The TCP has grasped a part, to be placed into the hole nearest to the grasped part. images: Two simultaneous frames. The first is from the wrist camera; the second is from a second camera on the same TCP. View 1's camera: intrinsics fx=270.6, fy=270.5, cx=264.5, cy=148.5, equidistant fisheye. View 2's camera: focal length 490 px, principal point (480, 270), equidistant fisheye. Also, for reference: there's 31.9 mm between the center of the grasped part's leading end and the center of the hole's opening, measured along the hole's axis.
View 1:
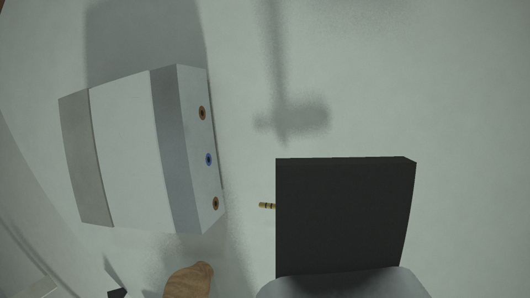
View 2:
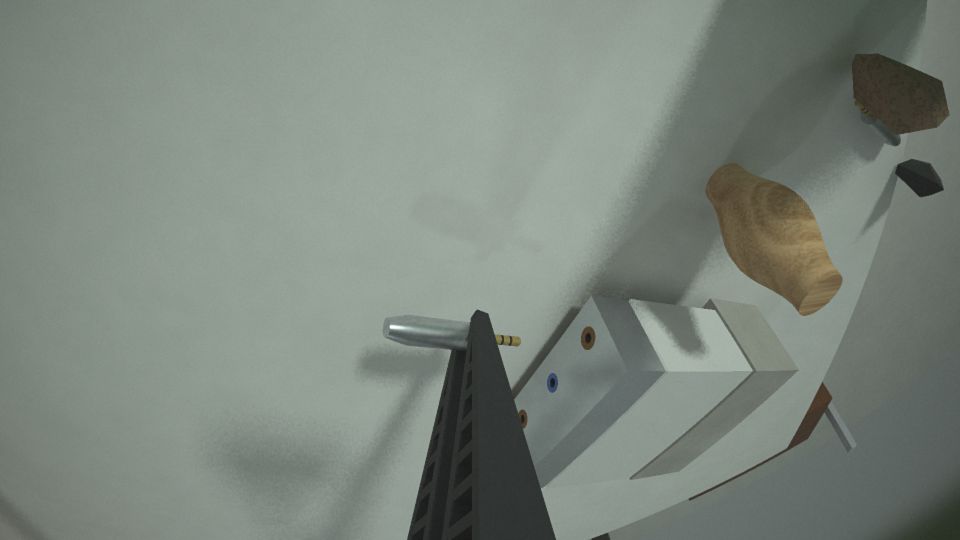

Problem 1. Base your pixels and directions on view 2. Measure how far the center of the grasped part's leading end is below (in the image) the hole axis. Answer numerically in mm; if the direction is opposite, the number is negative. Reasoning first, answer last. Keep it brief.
Leading end at (519, 341), hole at (588, 338)
Gap along the axis ≈ 31.9 mm
Pushed straight in, it lands at (590, 346)
Its miss has a component of 8.1 px toward the bottom of the picture
Scale that way ≈ 2.56 px/mm
Offset = 8.1 / 2.56 = 3.2 mm
Final answer: 3.2

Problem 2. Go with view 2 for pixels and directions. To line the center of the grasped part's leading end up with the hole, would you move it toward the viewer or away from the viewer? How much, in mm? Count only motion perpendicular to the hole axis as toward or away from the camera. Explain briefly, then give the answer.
View 2: leading end at (519, 341), hole at (588, 338)
View 1: leading end at (259, 204), hole at (215, 203)
Let g be the gap along the axis, d the offset away from view 2's camera, and s the offset downward in view 2
s ≈ 3.2 mm
In view 2 it looks 24.2 mm out along the axis: 0.8 g + 0.6 d - 0.01 s = 24.2
In view 1 it looks 0.7 mm across the axis (down is positive): -0.94 d - 0.35 s = 0.7
Solving: g = 31.7 mm, d = -1.9 mm
Final answer: 1.9 mm away

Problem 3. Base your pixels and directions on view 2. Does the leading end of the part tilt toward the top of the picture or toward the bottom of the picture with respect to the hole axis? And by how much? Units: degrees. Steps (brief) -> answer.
Leading end at (519, 341)
50 mm back along its center line: (386, 327)
If it were straight, that would be at (380, 329)
The difference has a component of 2.7 px toward the top of the picture
At about 3.21 px/mm, that's 2.7 / 3.21 = 0.8 mm
Its rear end leans asin(0.8 / 50) = 1° that way, so its leading end points toward the bottom of the picture
Final answer: 1° down

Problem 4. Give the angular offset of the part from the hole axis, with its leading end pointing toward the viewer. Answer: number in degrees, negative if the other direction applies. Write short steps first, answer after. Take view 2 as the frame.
Leading end at (519, 341)
50 mm back along its center line: (386, 327)
If it were straight, that would be at (380, 329)
The difference has a component of 4.6 px toward the viewer
At about 0.74 px/mm, that's 4.6 / 0.74 = 6.2 mm
Its rear end leans asin(6.2 / 50) = 7° that way, so its leading end points away from the viewer
Final answer: -7
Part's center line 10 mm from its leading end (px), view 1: (274, 206)
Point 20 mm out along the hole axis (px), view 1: (243, 203)
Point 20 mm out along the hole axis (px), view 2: (545, 334)
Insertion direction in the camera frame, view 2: [0.91, 0.13, 0.40]
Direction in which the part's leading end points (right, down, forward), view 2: [0.85, 0.16, 0.51]
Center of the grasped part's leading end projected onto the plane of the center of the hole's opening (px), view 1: (213, 204)

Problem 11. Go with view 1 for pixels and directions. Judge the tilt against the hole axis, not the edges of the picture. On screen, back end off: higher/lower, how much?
Lower, 7°
